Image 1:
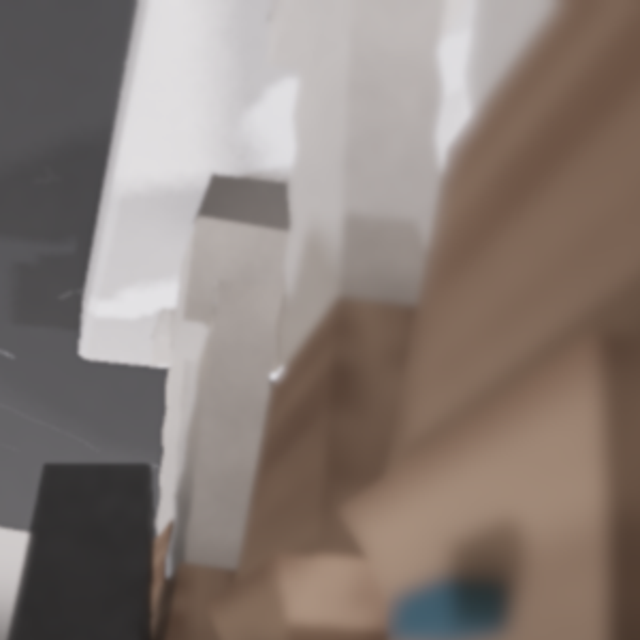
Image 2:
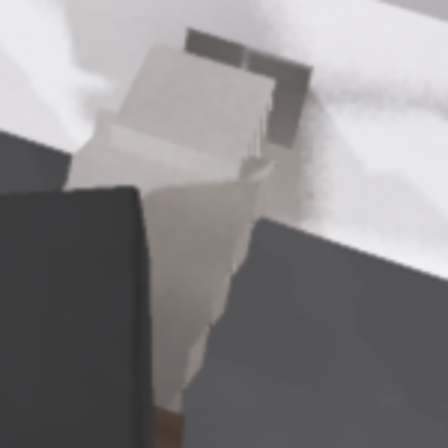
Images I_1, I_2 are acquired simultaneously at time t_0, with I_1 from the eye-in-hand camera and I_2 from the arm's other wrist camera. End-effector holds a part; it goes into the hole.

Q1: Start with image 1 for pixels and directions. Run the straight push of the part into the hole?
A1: No. Tilt the part's tail end 3 degrees to the right, pivoting on its tip. Move the part 1.1 mm to the right and 1.6 mm nearer to the camera. Then slide it straight in.

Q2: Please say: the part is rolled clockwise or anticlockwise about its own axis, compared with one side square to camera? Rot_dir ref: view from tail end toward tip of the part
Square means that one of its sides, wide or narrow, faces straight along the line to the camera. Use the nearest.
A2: Clockwise

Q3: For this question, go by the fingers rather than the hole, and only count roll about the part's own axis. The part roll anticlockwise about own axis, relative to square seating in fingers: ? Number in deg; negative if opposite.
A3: -8
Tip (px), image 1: [243, 247]
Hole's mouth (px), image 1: [259, 206]
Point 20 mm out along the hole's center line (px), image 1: [246, 442]
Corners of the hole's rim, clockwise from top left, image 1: [211, 172], [332, 188], [303, 237], [192, 223]
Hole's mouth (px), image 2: [241, 90]
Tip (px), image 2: [207, 103]
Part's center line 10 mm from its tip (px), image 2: [163, 199]
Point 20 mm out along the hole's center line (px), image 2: [152, 296]
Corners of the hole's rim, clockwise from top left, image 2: [187, 26], [313, 66], [292, 149], [174, 111]
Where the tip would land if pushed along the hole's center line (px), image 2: [220, 75]
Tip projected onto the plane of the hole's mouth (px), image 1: [245, 214]
